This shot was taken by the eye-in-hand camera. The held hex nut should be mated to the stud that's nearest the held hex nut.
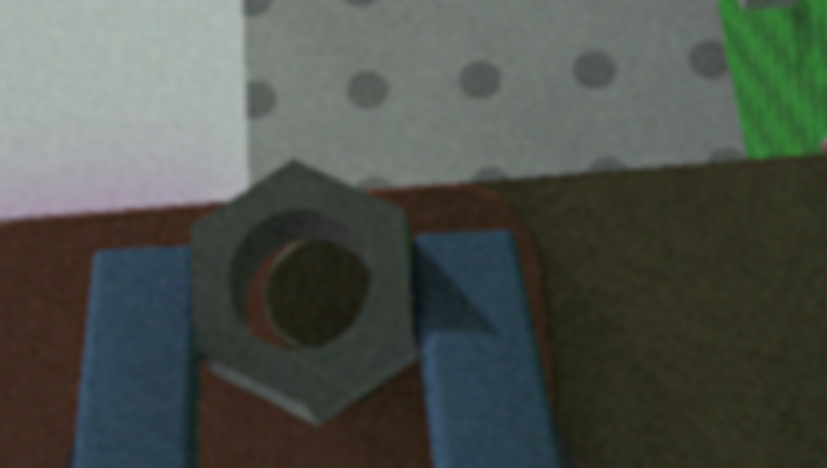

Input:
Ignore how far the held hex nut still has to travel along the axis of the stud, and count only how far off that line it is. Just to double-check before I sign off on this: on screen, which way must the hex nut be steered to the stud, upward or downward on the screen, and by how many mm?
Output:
Upward, 2.9 mm
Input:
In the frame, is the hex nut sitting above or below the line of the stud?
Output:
Below
